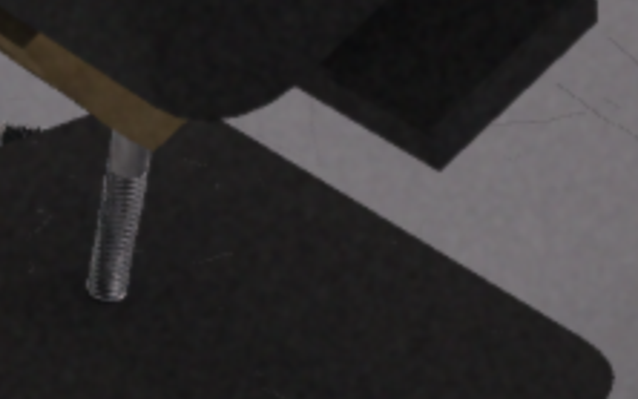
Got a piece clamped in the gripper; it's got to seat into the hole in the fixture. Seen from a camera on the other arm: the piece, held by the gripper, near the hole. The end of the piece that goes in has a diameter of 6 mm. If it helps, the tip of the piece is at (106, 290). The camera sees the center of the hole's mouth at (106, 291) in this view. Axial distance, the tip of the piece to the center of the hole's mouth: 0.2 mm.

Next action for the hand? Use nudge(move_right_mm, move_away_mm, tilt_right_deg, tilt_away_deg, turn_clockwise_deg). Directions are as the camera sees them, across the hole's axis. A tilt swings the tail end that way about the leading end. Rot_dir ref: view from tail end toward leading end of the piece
nudge(0.0, 0.0, 0, 0, 0)
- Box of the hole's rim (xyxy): [85, 279, 127, 304]
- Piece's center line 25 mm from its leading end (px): (130, 149)
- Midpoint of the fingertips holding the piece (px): (147, 91)
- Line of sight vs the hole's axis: 54.3 degrees
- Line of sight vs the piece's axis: 54.4 degrees
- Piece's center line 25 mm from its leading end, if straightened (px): (130, 149)
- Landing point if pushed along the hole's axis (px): (106, 291)
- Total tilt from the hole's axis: 0.1 degrees
